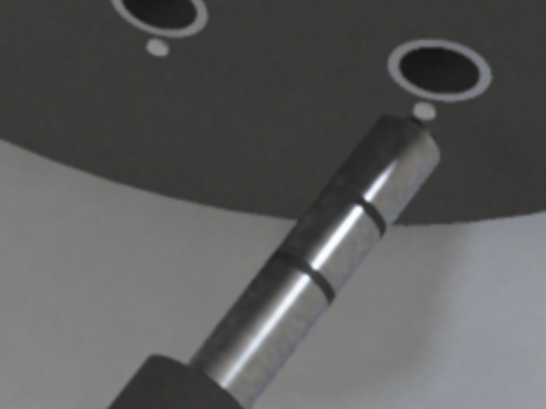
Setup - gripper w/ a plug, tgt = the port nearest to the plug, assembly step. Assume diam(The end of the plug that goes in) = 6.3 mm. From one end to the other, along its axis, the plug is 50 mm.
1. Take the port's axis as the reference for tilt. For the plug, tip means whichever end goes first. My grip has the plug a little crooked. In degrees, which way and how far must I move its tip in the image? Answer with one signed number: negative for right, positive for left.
21.2°
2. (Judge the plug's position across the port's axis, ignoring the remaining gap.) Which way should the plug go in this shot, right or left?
It should go right.
